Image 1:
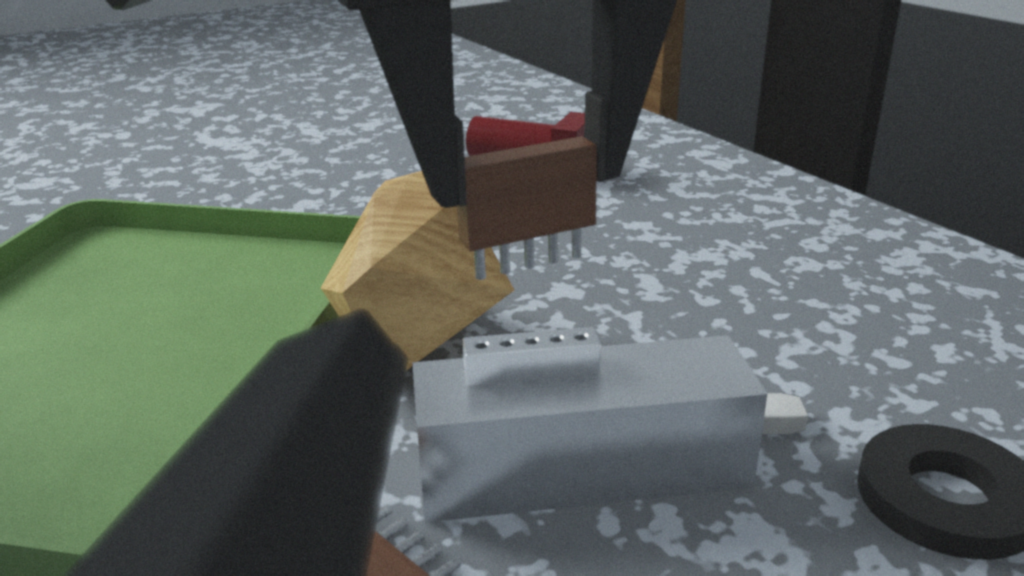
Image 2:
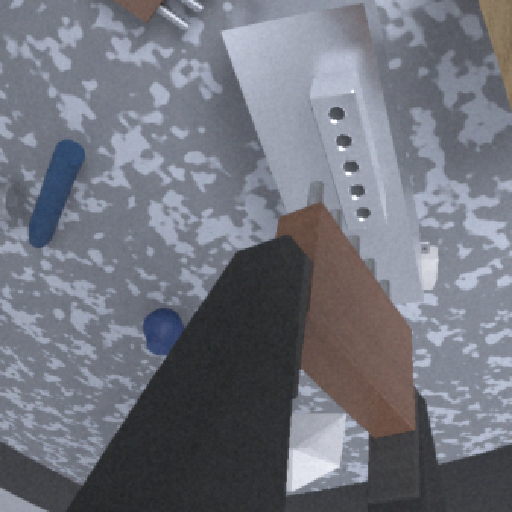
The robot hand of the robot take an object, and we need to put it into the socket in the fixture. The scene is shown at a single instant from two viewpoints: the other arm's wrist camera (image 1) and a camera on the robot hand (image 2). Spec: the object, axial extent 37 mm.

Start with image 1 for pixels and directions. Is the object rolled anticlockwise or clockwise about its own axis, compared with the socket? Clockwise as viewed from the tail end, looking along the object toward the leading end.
Anticlockwise
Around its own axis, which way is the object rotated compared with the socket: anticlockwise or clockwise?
Anticlockwise
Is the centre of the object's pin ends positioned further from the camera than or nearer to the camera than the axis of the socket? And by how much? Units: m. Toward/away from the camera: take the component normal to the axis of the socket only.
0.0016 m further
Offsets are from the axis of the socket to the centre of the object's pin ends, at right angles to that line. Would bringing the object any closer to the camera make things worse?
No
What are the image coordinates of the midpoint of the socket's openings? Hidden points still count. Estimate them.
(531, 340)
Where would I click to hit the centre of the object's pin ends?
(529, 266)
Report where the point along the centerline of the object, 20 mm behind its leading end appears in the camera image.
(527, 206)
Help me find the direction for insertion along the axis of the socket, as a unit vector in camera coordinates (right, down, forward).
[0.01, 0.88, 0.48]
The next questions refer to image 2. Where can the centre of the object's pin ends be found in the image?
(353, 239)
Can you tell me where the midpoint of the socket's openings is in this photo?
(350, 167)
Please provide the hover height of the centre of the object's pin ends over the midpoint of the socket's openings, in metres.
0.0256
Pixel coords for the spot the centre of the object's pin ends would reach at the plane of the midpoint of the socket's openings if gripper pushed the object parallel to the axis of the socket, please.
(357, 166)
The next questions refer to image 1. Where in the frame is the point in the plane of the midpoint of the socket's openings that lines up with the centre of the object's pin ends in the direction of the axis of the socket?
(530, 337)
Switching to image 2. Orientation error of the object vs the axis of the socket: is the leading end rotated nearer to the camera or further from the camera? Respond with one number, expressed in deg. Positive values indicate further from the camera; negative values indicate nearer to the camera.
1.4
